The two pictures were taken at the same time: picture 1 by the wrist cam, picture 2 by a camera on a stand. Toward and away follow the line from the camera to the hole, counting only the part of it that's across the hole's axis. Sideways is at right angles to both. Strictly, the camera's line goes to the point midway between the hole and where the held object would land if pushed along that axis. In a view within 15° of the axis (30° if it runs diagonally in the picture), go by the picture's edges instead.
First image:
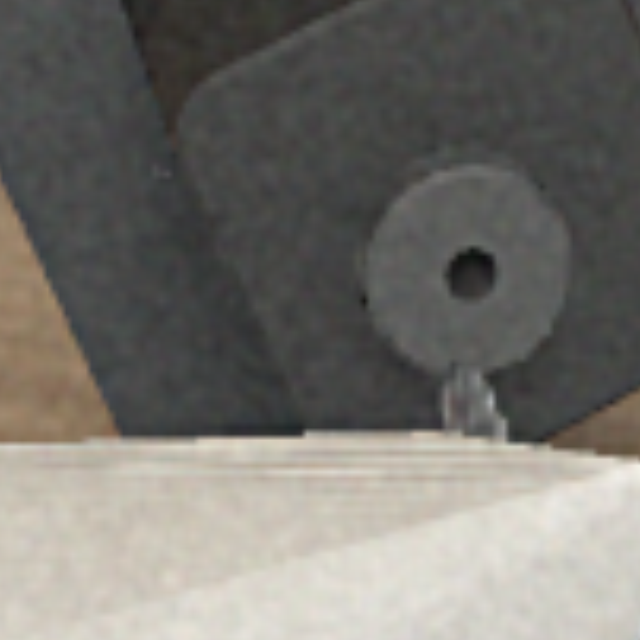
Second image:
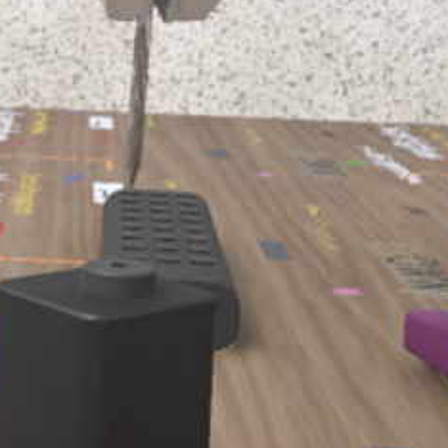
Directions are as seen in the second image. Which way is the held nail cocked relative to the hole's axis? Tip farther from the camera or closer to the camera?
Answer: Farther
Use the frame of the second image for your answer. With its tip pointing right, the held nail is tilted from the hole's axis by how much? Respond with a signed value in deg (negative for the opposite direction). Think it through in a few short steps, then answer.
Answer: Tip at x=131, y=187
20 mm back along its center line: x=142, y=46
If it were straight, that would be at x=137, y=45
The difference has a component of 5.2 px right
At about 7.24 px/mm, that's 5.2 / 7.24 = 0.7 mm
Its back end leans asin(0.7 / 20) = 2° that way, so its tip points left
Final answer: -2
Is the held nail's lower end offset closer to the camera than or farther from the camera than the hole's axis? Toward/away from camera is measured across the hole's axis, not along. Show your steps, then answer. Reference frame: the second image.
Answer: The second image: tip at x=131, y=187, hole at x=119, y=265
The first image: tip at x=452, y=365, hole at x=471, y=275
Let g be the gap along the axis, d the offset away from the second image's camera, and s the offset to the right in the second image
s ≈ 1.2 mm
In the second image it looks 10.9 mm out along the axis: 0.97 g + 0.22 d = 10.9
In the first image it looks -2.8 mm across the axis (right is positive): 0.64 d - 0.77 s = -2.8
Solving: g = 11.9 mm, d = -2.9 mm
Final answer: Closer
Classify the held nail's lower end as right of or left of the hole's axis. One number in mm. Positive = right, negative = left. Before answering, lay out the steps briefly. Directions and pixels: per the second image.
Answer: Tip at x=131, y=187, hole at x=119, y=265
Gap along the axis ≈ 11.9 mm
Pushed straight in, it lands at x=127, y=270
Its miss has a component of 8.2 px right
Scale that way ≈ 7.09 px/mm
Offset = 8.2 / 7.09 = 1.2 mm
Final answer: 1.2
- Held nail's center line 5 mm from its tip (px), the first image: x=469, y=408
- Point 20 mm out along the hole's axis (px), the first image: x=563, y=424
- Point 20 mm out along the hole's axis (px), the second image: x=125, y=126
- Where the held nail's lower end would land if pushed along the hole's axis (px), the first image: x=406, y=281
